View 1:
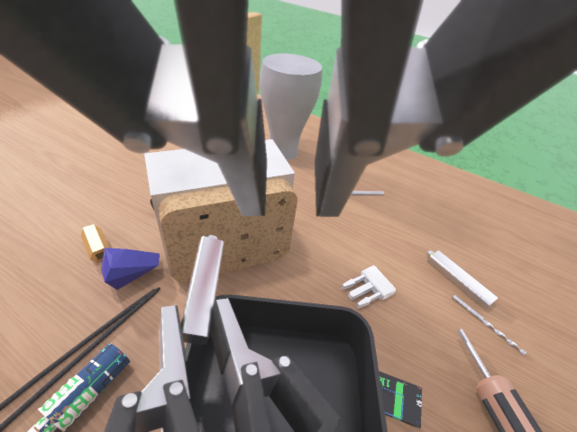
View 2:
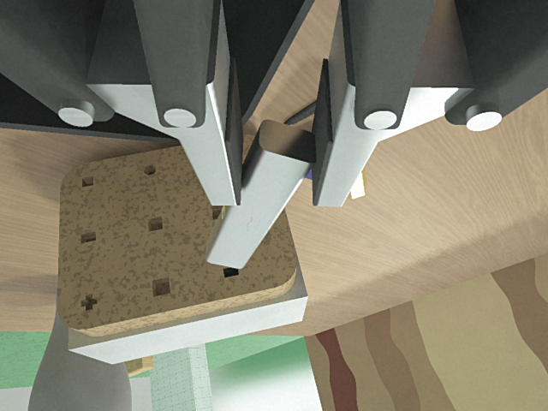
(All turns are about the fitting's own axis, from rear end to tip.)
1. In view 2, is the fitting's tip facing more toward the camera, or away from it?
Away
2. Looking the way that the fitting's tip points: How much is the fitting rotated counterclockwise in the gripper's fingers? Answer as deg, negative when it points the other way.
-3
